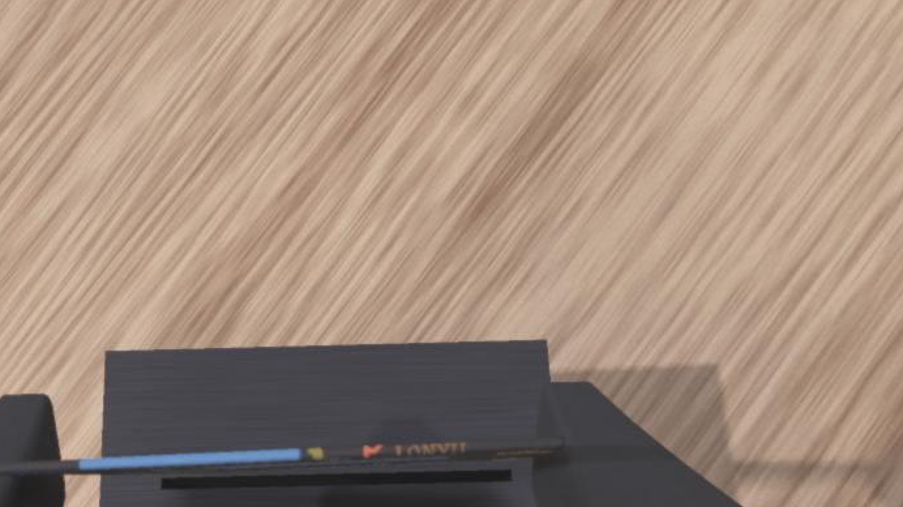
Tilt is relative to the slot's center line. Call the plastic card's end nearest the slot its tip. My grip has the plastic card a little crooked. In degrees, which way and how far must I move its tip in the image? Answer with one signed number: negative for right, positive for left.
7°
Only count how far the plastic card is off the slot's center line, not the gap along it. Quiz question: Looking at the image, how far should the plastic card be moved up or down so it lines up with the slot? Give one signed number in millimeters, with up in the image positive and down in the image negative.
-1 mm
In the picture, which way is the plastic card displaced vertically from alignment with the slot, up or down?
Up
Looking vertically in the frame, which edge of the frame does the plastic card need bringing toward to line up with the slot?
The bottom edge
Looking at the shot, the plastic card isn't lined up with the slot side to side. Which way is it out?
Right
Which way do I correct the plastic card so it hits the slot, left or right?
left
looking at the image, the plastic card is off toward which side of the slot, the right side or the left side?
the right side
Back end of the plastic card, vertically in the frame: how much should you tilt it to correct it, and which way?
15°, up
